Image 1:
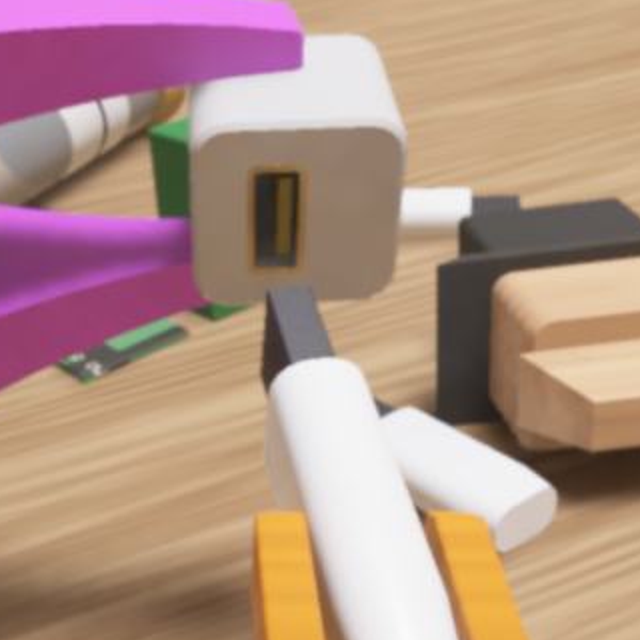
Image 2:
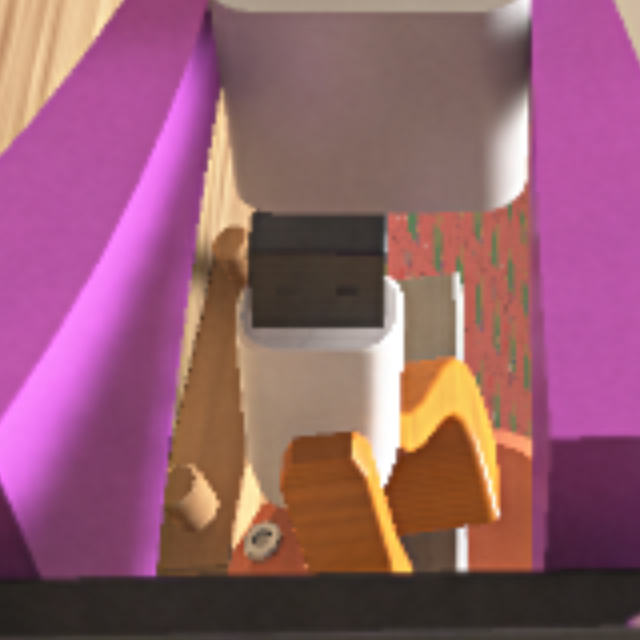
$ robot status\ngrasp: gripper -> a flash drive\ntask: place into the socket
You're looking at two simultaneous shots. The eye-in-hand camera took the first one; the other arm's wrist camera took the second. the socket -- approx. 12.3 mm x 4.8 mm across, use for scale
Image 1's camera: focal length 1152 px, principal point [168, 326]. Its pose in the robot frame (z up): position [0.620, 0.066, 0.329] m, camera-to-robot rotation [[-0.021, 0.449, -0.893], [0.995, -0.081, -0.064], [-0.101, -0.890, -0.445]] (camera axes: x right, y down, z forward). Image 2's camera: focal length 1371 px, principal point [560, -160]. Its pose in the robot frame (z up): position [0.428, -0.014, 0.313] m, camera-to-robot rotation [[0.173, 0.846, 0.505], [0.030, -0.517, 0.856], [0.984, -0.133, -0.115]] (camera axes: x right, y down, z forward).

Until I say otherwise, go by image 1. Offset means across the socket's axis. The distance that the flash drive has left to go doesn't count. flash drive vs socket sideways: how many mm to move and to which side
0.7 mm, right
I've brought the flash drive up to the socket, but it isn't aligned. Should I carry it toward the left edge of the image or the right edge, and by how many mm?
The right edge, 0.7 mm
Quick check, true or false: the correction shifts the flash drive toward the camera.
True
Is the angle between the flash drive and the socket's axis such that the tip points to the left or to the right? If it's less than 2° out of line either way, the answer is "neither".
Left
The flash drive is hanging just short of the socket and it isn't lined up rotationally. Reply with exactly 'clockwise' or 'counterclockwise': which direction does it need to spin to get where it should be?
counterclockwise
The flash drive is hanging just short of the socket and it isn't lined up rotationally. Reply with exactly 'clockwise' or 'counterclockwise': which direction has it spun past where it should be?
clockwise
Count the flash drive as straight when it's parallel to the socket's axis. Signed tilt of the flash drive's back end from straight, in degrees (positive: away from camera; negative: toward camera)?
+5°
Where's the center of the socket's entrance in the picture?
[276, 221]
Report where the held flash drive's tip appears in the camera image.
[284, 331]
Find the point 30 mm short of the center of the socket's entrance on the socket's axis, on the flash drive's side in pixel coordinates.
[301, 411]
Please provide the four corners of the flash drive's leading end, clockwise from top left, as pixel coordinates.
[266, 288], [310, 284], [300, 371], [259, 375]
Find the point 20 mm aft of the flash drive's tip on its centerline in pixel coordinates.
[331, 478]
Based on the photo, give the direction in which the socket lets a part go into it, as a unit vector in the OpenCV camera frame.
[0.00, -0.62, 0.79]
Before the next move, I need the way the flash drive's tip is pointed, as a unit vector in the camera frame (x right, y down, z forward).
[-0.14, -0.66, 0.74]
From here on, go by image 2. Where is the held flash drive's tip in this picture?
[318, 230]
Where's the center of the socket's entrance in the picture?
[384, 137]
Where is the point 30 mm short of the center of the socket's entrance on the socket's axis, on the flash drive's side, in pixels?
[396, 373]
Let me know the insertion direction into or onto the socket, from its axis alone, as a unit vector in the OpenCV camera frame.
[0.03, -0.86, -0.52]
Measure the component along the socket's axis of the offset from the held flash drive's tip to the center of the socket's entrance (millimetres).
11.1 mm
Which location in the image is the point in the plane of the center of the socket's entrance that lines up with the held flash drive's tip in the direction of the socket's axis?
[310, 136]
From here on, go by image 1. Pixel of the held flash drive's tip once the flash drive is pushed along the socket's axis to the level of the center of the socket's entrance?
[276, 268]
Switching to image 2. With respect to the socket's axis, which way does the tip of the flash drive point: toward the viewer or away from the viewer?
Toward
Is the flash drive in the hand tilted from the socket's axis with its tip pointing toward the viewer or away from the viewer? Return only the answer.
Toward
